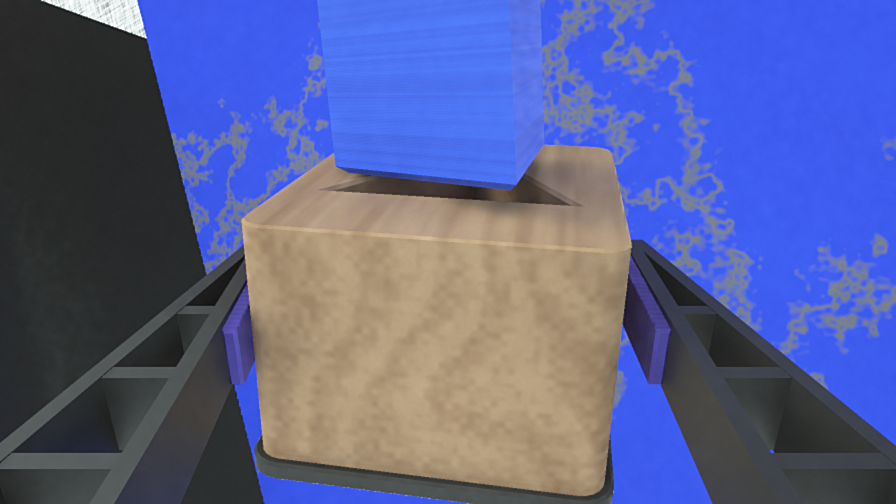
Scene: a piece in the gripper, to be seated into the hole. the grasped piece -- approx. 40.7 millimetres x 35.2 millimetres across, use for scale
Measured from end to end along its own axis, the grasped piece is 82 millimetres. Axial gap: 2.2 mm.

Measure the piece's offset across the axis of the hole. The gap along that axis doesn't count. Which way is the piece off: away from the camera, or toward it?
toward

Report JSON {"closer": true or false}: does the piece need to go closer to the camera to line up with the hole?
{"closer": false}

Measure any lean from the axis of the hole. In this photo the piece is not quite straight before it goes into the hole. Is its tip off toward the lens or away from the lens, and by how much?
Toward the lens, 5°

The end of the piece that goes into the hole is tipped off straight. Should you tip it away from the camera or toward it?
away

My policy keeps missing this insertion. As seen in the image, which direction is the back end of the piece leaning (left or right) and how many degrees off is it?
Left, 5 degrees

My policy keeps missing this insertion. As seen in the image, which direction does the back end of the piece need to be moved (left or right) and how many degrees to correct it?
Right, 5 degrees

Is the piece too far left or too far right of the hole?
right

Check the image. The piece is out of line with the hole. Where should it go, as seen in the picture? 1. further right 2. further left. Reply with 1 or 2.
2

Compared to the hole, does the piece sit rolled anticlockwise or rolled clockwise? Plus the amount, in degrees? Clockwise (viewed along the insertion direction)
33° clockwise

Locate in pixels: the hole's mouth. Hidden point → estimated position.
[458, 177]

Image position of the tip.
[464, 169]

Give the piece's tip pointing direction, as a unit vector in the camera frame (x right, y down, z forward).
[0.07, 0.96, 0.27]

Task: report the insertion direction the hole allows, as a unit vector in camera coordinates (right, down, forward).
[-0.01, 0.93, 0.36]

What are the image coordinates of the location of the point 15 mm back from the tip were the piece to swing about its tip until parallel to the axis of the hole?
[466, 80]

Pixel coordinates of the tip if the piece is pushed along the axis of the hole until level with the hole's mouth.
[463, 181]
